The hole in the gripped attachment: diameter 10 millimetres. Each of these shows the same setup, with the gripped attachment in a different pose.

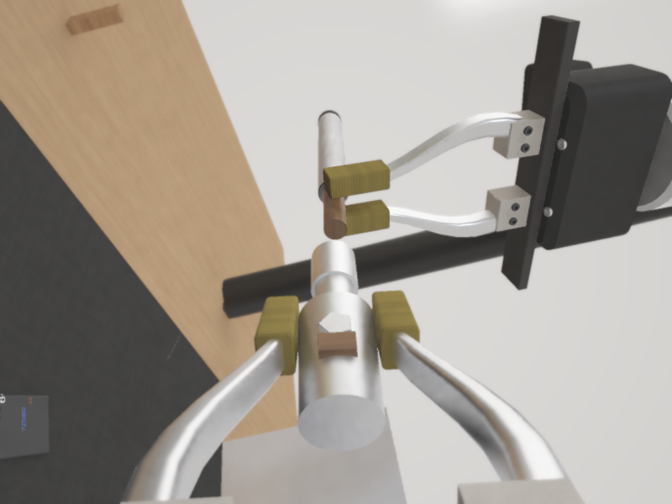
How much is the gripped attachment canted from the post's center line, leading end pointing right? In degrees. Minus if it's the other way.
-0.3
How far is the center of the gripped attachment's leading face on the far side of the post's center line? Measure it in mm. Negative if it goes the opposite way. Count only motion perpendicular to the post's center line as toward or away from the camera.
-1.7
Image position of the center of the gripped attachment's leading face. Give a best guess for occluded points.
x=333, y=258
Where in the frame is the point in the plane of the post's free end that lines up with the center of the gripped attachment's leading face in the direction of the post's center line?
x=331, y=226
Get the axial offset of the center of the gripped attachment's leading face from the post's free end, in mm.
23.3 mm

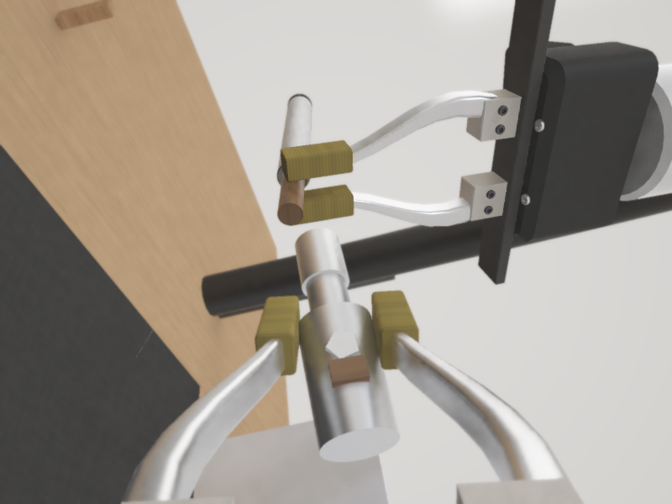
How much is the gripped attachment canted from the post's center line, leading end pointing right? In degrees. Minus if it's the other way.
-9.5
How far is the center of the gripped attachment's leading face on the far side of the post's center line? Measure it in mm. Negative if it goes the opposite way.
3.8
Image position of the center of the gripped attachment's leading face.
x=316, y=243
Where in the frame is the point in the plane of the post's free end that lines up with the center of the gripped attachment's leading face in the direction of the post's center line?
x=316, y=224
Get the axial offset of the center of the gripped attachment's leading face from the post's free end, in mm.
13.3 mm

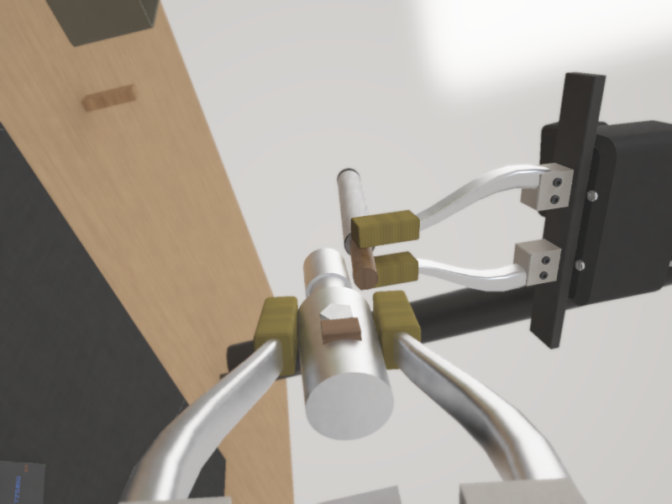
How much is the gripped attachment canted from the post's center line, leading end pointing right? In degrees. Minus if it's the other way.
-4.4
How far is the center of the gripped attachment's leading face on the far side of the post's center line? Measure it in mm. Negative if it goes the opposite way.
-10.4
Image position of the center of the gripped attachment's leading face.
x=324, y=267
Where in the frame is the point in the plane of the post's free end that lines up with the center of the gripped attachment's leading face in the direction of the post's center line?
x=324, y=259
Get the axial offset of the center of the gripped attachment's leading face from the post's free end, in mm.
6.9 mm

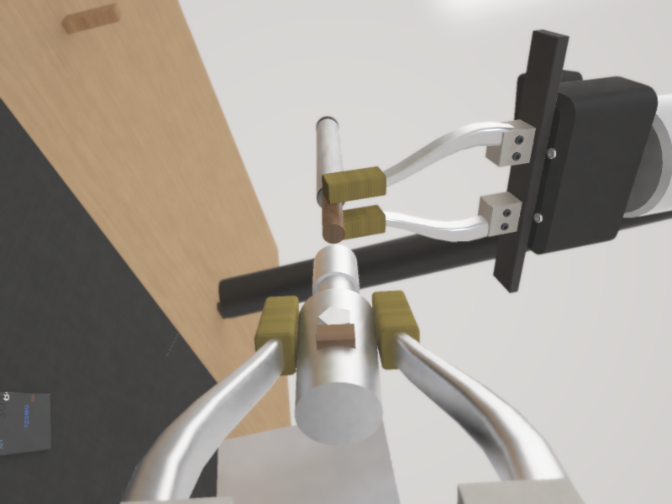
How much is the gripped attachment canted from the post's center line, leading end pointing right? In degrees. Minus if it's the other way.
1.0
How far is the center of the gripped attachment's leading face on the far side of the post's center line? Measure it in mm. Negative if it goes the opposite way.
-5.0
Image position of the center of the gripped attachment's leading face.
x=335, y=263
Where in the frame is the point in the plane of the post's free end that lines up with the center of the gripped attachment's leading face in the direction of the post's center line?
x=333, y=224
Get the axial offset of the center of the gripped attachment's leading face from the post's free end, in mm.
28.8 mm

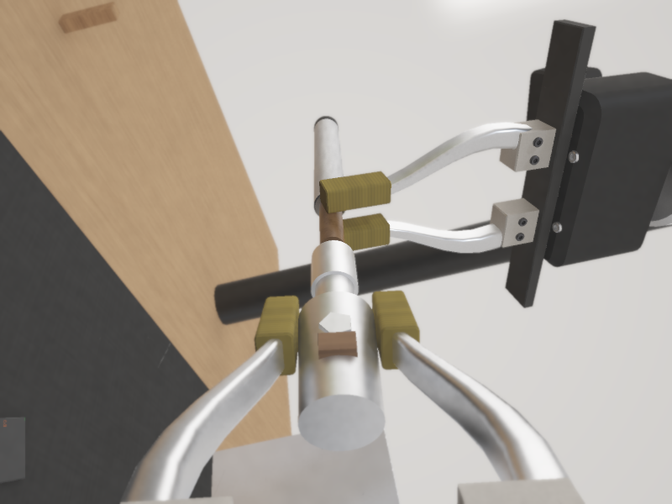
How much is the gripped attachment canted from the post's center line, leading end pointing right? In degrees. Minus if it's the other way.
0.0
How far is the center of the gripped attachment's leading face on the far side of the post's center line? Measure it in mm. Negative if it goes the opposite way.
0.0
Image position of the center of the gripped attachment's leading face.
x=333, y=258
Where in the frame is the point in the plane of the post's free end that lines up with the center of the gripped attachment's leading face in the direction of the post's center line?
x=332, y=247
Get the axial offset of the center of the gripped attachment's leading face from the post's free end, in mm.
7.3 mm

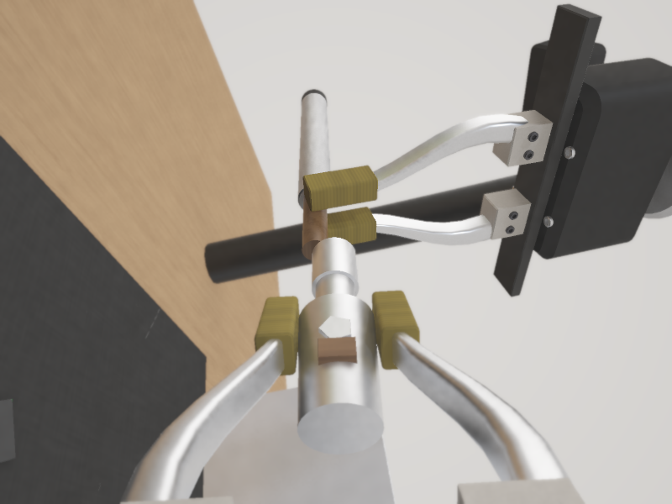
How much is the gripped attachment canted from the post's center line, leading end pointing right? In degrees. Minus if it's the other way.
0.6
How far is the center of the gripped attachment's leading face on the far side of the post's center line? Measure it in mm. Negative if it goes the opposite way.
0.5
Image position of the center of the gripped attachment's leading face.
x=333, y=254
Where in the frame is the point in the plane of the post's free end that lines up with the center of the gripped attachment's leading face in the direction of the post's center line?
x=333, y=251
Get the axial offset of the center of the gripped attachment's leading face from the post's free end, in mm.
2.1 mm

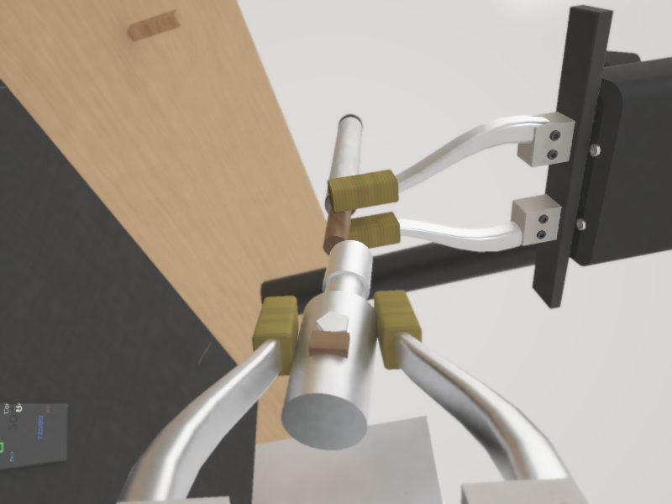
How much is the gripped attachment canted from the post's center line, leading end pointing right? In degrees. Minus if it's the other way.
2.9
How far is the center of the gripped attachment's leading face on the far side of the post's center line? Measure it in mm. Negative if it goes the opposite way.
-1.0
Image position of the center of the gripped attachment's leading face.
x=351, y=258
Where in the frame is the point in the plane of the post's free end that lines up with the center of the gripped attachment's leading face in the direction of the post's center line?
x=351, y=246
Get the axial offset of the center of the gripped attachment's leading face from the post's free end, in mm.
8.0 mm

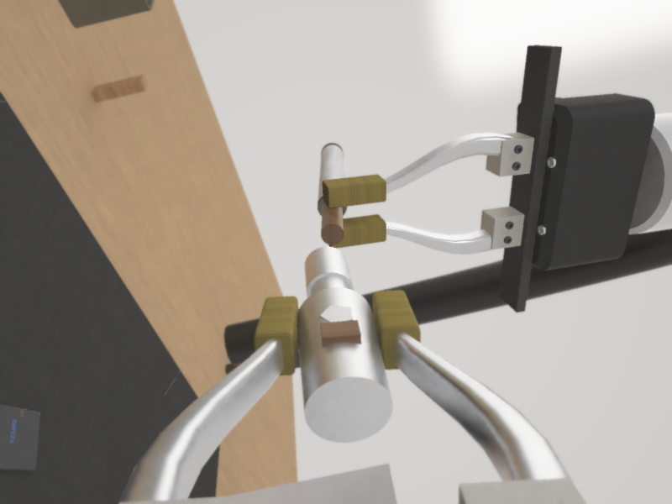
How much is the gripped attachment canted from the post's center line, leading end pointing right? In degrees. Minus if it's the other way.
-5.0
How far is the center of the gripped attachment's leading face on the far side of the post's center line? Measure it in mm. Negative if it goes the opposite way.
0.2
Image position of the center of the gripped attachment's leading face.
x=325, y=265
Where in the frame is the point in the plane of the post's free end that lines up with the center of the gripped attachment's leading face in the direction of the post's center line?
x=326, y=234
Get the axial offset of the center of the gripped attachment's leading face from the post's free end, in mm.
28.1 mm
